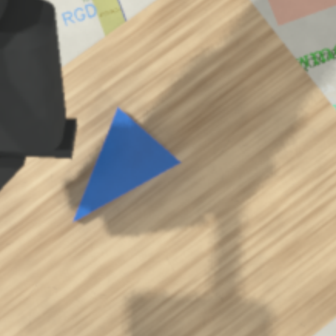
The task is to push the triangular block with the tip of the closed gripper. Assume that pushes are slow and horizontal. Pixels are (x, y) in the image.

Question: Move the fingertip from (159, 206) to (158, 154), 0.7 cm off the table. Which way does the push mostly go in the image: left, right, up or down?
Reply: up

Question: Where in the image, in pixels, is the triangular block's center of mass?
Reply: (124, 163)

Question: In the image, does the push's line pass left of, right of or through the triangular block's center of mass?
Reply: Right of it

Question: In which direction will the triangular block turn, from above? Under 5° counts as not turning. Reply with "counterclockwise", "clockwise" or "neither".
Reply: counterclockwise
